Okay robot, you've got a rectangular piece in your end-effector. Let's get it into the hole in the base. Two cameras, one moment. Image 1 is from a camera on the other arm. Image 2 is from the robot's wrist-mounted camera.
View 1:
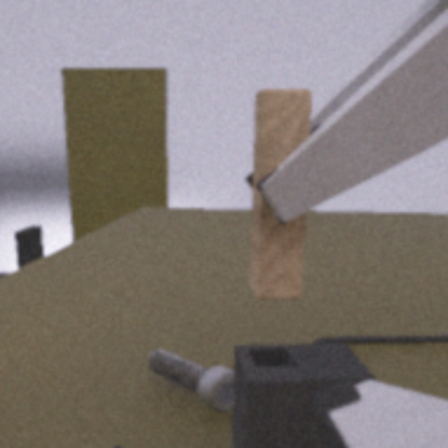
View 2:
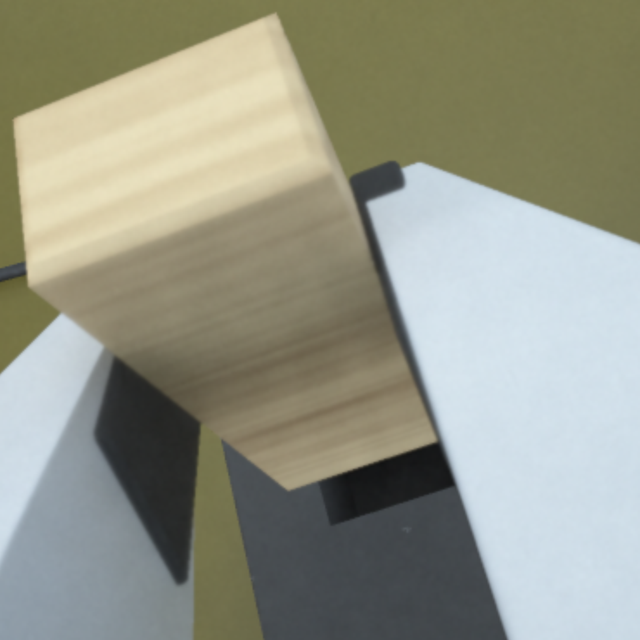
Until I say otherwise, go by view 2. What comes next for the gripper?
It's lined up and straight, so push it straight in.
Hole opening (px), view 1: (271, 357)
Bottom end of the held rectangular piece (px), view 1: (274, 293)
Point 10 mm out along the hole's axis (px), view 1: (272, 336)
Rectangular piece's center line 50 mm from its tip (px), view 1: (279, 175)
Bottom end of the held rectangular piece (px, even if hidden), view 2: (352, 410)
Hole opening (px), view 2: (383, 454)
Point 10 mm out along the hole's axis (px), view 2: (373, 441)
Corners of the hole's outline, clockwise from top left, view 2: (304, 430), (434, 386), (469, 481), (330, 526)
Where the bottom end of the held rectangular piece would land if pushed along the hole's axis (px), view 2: (384, 454)
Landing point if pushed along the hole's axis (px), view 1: (271, 356)
